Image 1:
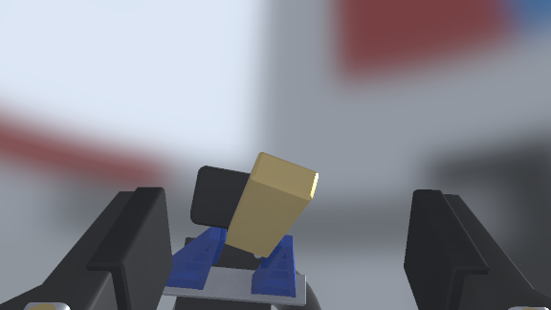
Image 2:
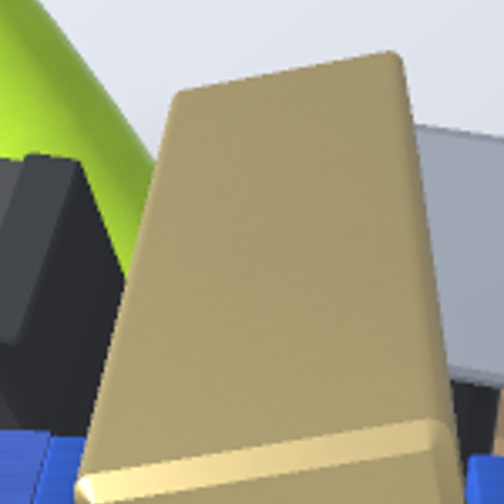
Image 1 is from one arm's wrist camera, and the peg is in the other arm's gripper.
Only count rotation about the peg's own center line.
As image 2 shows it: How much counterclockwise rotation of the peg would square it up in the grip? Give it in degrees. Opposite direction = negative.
-14
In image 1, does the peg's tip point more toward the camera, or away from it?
toward
